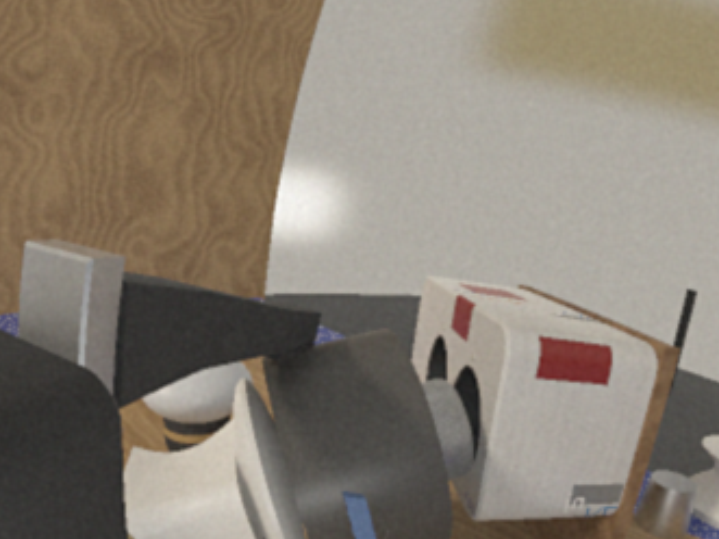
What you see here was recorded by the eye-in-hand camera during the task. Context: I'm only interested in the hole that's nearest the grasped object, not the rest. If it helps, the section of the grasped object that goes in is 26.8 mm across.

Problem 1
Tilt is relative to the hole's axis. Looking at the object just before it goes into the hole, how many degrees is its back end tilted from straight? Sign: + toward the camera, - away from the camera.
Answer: +3.3°
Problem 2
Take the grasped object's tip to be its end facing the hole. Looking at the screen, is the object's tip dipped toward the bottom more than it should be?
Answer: No
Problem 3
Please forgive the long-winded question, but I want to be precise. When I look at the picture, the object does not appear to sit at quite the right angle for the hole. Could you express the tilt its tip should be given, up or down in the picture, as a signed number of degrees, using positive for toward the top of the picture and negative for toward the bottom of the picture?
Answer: -17.1°
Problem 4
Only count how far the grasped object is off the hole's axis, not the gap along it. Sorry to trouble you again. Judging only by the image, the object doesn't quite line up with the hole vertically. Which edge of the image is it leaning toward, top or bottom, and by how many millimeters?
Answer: Bottom, 1.8 mm
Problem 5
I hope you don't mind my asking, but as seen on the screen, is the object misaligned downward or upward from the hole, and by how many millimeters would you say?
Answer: Downward, 1.8 mm
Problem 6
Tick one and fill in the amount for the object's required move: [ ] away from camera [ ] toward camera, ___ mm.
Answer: Away from camera, 5.0 mm
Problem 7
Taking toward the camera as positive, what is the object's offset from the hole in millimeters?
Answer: 5.0 mm
